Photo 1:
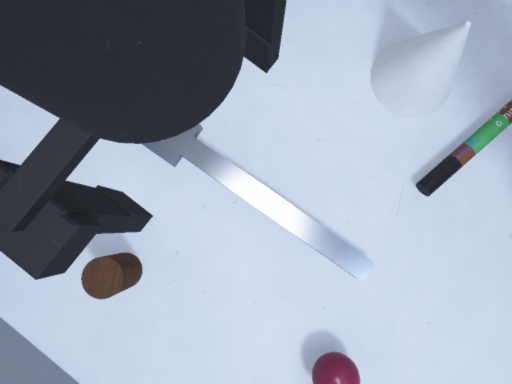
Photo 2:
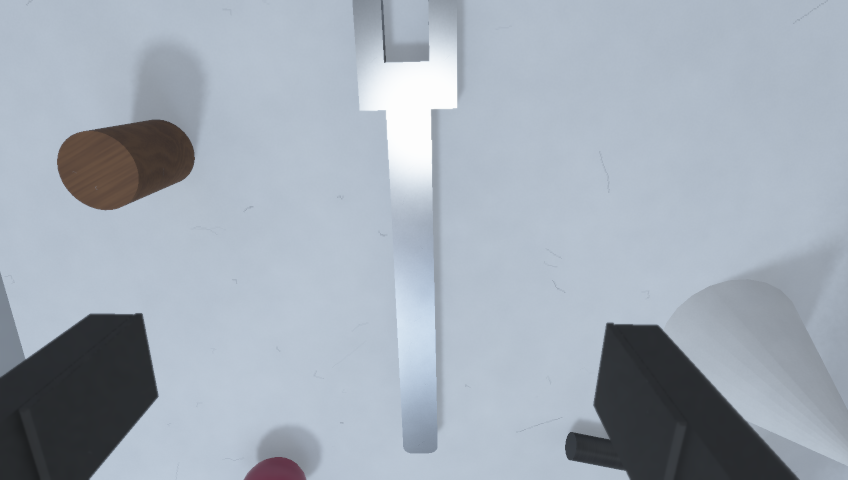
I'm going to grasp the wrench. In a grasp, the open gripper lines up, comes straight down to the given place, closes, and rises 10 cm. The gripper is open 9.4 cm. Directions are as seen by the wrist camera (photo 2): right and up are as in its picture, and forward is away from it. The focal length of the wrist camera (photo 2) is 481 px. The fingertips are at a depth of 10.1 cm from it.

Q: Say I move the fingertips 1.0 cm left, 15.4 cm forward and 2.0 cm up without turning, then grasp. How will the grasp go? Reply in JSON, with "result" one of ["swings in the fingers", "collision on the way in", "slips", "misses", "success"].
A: {"result": "success"}

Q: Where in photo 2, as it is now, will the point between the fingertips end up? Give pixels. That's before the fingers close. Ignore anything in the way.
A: (384, 249)
